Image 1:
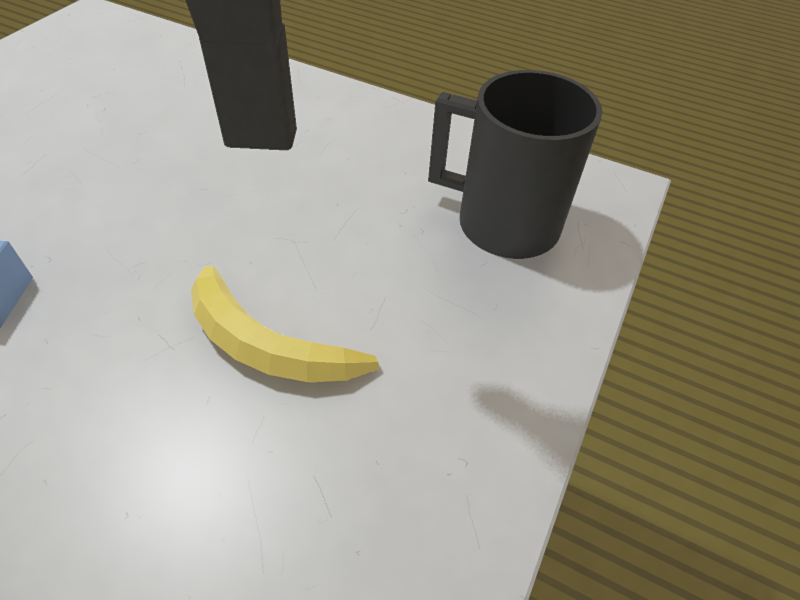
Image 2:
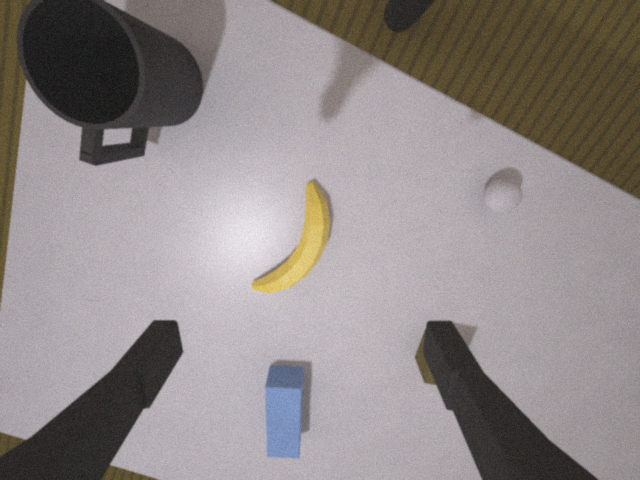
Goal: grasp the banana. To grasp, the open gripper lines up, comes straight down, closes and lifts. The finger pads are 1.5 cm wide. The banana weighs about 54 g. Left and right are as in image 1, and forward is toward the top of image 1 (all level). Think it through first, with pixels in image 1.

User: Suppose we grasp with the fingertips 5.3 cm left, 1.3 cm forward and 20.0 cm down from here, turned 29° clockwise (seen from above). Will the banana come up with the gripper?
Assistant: Open fingertips: (179, 409) and (295, 288)
Their height above the table: 0.8 cm
Way in: clear.
The fingers overlap it by 1.6 cm from their tips.
Width at the pads: 2.8 cm
Once gripped, the pads press on it head-on.
Weight: about 54 g
Center of mass: (260, 335), 0.9 cm horizontally from the middle of where it's gripped
The pads can hold that.
Answer: Yes
